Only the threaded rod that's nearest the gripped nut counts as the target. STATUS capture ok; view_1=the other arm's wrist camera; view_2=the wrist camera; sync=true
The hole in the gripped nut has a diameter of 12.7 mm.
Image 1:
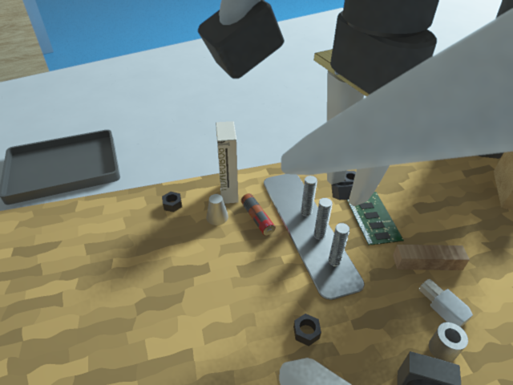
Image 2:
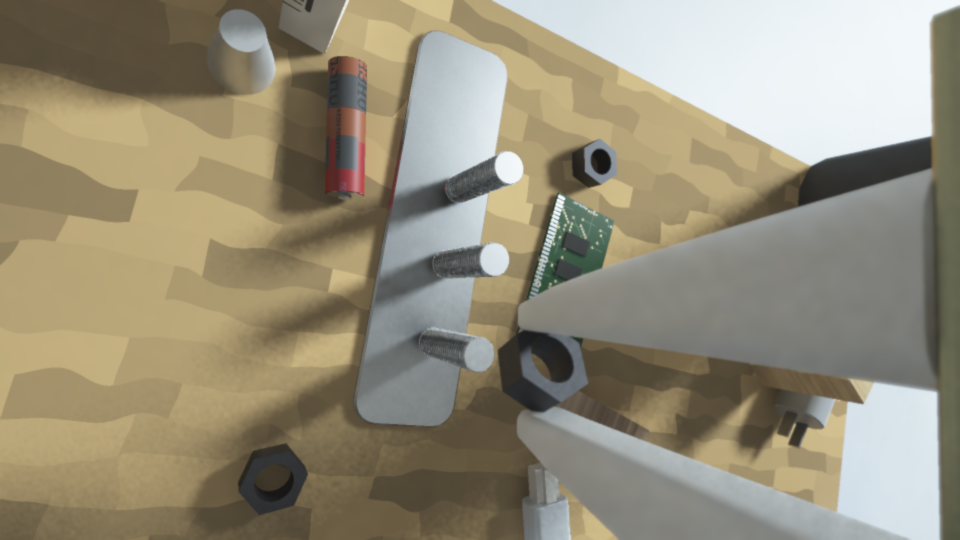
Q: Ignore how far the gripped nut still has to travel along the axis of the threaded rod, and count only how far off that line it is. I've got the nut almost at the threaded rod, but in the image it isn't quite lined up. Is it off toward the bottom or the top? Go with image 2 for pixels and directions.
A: bottom
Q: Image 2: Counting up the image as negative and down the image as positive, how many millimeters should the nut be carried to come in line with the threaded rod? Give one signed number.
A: -1.2 mm
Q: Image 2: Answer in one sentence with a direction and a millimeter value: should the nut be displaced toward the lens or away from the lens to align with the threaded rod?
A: It should be displaced 3.2 mm away from the lens.
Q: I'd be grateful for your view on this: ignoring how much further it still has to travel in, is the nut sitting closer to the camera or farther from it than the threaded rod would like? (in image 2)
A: closer
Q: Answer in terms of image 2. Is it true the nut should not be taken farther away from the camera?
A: No
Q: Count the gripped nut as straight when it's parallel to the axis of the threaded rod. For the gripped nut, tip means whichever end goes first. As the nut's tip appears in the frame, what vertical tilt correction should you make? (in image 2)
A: Tip tilted up
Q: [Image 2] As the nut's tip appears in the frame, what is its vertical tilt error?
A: Tip tilted down
